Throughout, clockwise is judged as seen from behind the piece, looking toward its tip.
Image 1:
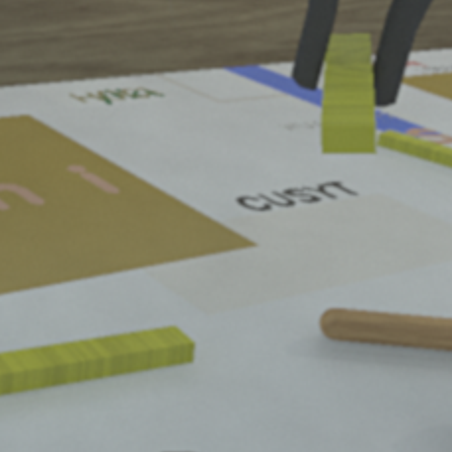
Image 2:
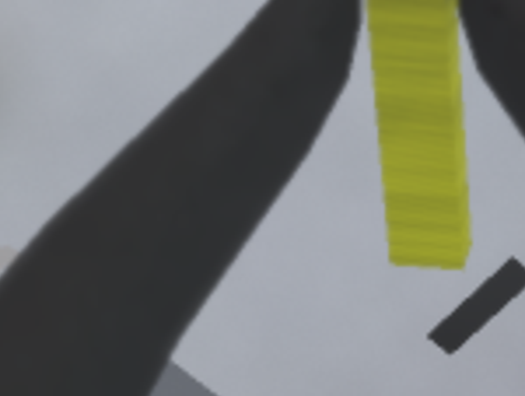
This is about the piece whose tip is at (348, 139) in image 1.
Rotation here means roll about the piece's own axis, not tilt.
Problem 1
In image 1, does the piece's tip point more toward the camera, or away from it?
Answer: Toward

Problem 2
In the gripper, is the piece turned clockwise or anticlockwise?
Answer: Clockwise
